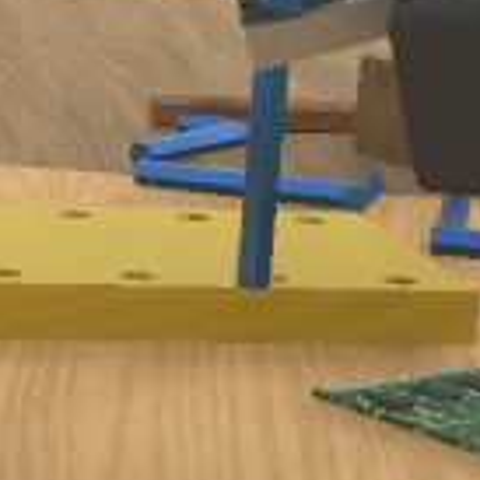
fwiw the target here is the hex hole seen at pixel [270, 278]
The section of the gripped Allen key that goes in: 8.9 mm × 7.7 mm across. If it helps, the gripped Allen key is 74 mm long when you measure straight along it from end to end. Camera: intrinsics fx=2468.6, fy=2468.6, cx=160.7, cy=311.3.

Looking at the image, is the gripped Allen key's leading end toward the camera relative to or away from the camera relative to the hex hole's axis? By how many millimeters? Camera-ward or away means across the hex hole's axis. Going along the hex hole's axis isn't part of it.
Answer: Hard to tell from this view: somewhere between 25 mm toward and 8 mm toward. I'd look again from closer, or from another side.
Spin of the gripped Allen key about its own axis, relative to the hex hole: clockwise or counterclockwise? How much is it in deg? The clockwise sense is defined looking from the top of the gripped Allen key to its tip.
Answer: Can't tell exactly from this view: somewhere between 31 degrees clockwise and 12 degrees counterclockwise. A closer look or another angle would help.
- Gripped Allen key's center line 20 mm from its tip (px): [259, 200]
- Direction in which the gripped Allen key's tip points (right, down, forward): [-0.08, 0.97, 0.25]
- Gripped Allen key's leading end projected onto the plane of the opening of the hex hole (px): [252, 286]
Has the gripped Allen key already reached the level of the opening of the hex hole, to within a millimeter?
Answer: Yes
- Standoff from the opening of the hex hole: 0 mm
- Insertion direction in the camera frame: [-0.07, 0.97, 0.22]
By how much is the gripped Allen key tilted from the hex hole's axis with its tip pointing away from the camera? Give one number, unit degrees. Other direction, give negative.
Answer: 2
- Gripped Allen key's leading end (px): [252, 285]
